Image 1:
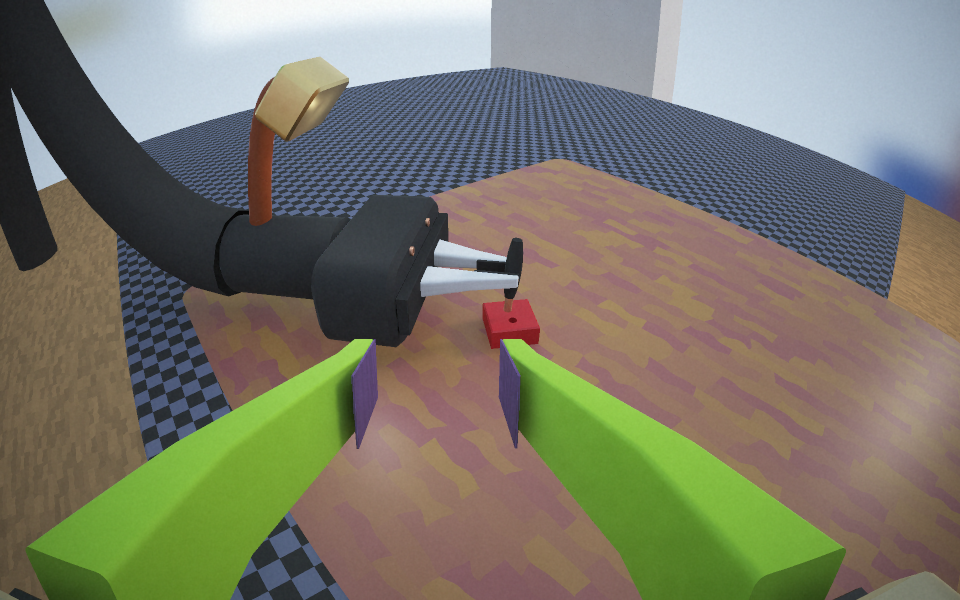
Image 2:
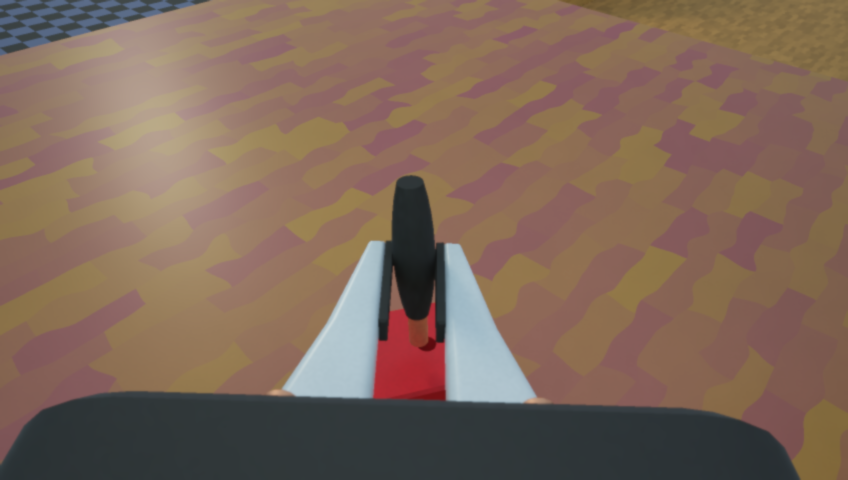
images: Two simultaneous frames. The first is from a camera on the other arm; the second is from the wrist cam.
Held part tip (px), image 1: [507, 310]
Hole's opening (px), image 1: [512, 320]
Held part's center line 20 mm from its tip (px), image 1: [511, 279]
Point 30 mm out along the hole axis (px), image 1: [515, 275]
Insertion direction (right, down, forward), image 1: [0.00, 0.82, 0.58]
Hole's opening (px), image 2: [426, 343]
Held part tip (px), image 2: [418, 340]
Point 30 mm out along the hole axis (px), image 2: [431, 253]
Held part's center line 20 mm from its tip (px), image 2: [415, 275]
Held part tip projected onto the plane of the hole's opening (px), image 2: [418, 354]
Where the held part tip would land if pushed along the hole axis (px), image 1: [507, 317]
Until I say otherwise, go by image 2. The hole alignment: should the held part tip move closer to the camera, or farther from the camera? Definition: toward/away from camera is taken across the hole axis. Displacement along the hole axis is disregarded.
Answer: Farther
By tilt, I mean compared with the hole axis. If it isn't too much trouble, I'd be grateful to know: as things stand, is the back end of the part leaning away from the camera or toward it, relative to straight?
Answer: Away
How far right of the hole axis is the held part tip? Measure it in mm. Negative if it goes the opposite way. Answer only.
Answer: -1.9
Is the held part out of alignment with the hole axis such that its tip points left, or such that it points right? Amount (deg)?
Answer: 4.3 degrees right
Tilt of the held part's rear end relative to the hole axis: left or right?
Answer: Left
